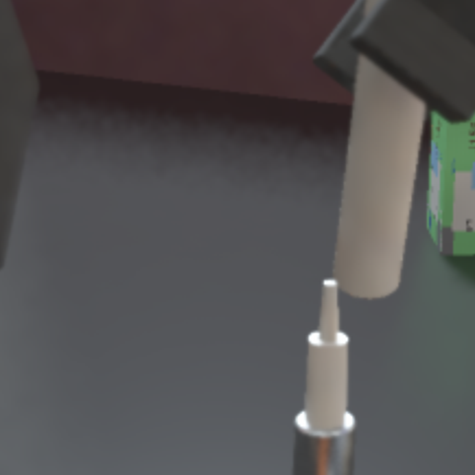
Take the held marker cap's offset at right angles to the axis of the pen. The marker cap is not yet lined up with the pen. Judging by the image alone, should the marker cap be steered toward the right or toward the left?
Toward the left

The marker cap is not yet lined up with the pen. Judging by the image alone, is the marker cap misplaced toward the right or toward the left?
Toward the right

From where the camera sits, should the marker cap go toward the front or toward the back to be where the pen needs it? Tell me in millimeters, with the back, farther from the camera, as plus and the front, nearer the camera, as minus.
+23.3 mm

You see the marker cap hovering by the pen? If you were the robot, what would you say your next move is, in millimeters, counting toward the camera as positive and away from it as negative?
-23.3 mm

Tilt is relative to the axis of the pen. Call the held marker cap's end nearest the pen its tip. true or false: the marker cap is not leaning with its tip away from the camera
false

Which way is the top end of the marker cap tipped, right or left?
It's tipped right.

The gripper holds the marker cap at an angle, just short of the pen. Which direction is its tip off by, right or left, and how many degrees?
Left, 4 degrees
